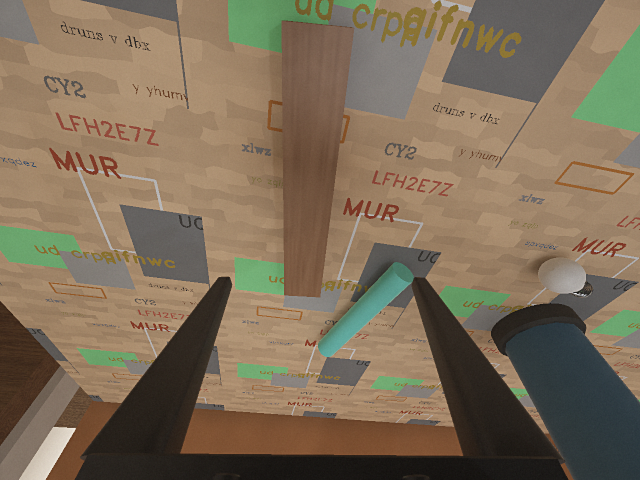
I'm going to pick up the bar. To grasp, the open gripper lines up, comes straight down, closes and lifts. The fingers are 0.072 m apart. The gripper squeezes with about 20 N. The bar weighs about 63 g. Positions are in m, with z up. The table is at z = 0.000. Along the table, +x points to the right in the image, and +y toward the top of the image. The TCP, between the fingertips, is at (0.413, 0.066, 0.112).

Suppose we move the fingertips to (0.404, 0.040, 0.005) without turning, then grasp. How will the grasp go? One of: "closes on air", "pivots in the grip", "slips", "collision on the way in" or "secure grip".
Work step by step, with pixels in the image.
Open fingertips: (264, 198) and (358, 198)
Their height above the table: 0.005 m
Way in: clear.
The fingers overlap it by 0.009 m from their tips.
Width at the pads: 0.036 m
Once gripped, the pads press on it about 5° from head-on.
Weight: about 63 g
Center of mass: (307, 201), 0.002 m horizontally from the middle of where it's gripped
The pads can hold that.
Answer: secure grip

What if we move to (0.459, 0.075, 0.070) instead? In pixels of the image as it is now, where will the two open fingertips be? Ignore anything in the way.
(343, 206) and (490, 206)

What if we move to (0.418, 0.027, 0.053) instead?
(275, 253) and (384, 253)

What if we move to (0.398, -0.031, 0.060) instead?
(256, 314) and (349, 314)

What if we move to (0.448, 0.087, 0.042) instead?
(321, 158) and (453, 158)
